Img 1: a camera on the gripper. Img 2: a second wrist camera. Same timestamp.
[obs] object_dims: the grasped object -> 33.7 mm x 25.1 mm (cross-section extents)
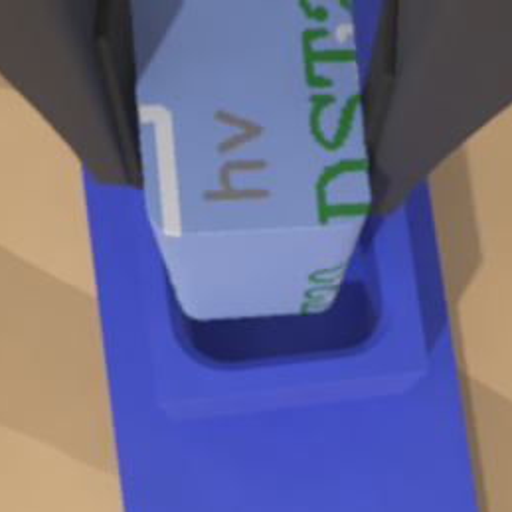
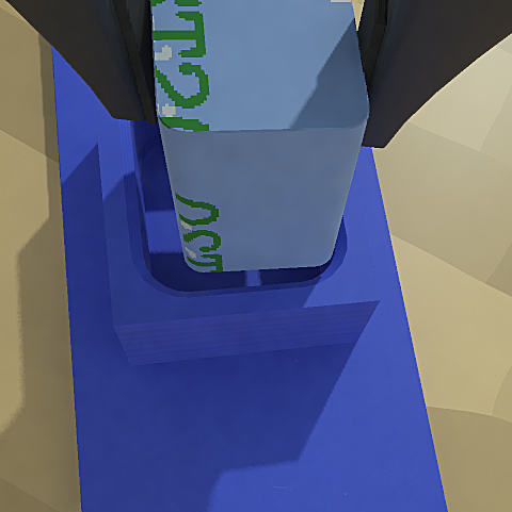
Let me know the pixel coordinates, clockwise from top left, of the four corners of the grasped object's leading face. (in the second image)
(173, 103), (312, 101), (335, 265), (185, 274)

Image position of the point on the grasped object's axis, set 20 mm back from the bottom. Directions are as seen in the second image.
(253, 101)

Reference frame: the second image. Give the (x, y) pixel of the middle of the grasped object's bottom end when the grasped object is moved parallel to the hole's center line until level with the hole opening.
(252, 184)

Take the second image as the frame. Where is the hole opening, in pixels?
(231, 173)

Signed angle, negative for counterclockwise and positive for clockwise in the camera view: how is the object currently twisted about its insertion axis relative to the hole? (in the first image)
3°

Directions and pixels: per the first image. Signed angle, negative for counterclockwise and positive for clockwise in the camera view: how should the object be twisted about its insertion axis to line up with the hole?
-3°

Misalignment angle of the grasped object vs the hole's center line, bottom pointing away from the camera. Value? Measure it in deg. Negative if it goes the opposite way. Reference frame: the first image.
1

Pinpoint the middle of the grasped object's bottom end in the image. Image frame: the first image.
(250, 212)

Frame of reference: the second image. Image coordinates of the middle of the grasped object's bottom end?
(252, 182)

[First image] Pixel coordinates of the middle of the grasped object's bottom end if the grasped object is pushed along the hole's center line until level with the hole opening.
(250, 214)

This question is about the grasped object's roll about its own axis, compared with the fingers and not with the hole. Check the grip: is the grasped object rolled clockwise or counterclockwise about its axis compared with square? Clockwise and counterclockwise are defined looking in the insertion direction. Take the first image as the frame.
counterclockwise

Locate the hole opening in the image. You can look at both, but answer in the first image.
(272, 227)

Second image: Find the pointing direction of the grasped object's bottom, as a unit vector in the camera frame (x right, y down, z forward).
[-0.11, 0.29, 0.95]

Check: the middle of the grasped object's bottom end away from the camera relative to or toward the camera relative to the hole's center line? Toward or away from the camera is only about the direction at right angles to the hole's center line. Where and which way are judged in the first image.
away

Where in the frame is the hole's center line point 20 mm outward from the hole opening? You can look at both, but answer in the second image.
(232, 92)

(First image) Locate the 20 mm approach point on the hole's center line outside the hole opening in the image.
(272, 166)

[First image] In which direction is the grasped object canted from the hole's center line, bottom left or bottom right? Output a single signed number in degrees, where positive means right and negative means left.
-2

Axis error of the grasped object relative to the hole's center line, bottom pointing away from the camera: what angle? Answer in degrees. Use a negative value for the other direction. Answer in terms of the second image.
-1
